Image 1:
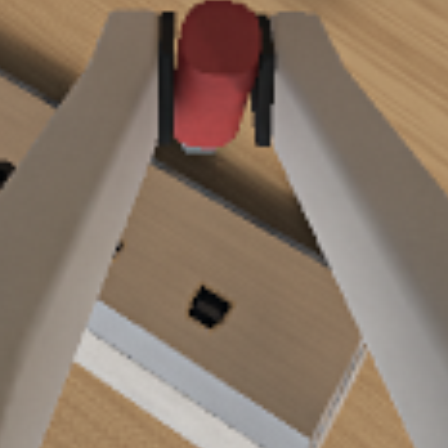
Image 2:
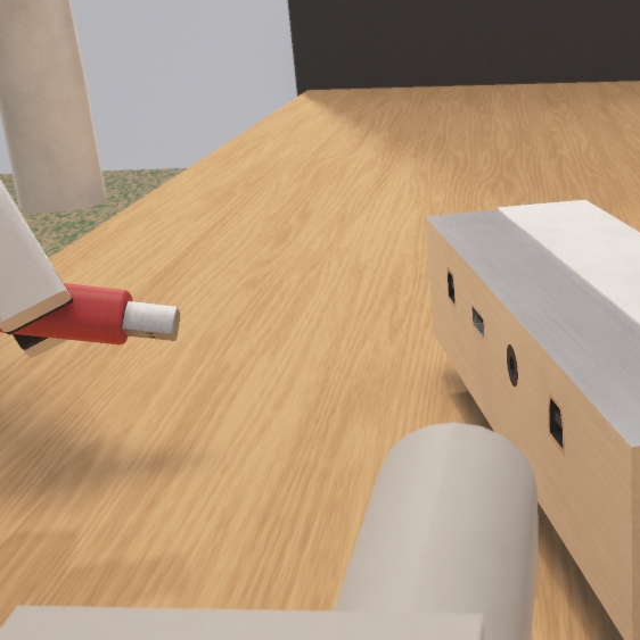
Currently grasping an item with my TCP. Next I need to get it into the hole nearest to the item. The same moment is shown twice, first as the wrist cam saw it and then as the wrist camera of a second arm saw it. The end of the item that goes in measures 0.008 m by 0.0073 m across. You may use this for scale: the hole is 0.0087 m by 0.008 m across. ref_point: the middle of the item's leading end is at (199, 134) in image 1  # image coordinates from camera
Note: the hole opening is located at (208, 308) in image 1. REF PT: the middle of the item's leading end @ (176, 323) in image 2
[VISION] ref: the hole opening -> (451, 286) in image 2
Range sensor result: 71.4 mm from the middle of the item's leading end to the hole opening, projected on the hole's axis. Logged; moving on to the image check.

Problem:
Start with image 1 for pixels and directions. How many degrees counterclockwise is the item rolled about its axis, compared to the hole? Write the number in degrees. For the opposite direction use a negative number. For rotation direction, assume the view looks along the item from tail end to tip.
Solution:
32
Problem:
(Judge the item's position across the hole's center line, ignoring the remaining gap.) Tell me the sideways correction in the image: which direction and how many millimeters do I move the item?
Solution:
Right, 4.5 mm
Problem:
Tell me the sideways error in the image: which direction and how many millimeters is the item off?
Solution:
Left, 4.5 mm
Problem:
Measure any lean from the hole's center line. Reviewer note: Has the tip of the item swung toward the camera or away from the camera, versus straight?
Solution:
The tip has swung 14° away from the camera.
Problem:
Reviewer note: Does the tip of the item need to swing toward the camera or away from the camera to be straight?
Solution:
The tip needs to swing 14° toward the camera.
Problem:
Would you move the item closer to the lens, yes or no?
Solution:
Yes
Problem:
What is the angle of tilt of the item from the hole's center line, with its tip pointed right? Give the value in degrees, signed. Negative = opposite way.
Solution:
-3
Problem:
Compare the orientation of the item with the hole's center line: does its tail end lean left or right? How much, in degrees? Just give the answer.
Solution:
right, 3°
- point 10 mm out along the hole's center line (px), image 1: (210, 290)
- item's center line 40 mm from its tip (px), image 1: (217, 53)
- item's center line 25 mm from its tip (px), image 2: (70, 311)
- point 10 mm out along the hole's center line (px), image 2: (415, 290)
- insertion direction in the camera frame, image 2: [0.95, -0.12, 0.30]
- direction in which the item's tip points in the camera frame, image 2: [0.97, 0.12, 0.19]
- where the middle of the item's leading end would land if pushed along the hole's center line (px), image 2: (455, 292)
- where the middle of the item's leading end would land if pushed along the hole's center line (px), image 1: (190, 296)
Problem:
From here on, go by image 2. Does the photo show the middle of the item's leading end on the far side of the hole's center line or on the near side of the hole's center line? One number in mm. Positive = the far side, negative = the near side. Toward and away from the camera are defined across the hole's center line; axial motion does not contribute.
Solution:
-4.9
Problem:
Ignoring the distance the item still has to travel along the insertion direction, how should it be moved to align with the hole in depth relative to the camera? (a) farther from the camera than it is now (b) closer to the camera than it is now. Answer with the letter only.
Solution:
a
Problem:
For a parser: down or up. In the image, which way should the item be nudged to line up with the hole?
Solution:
up
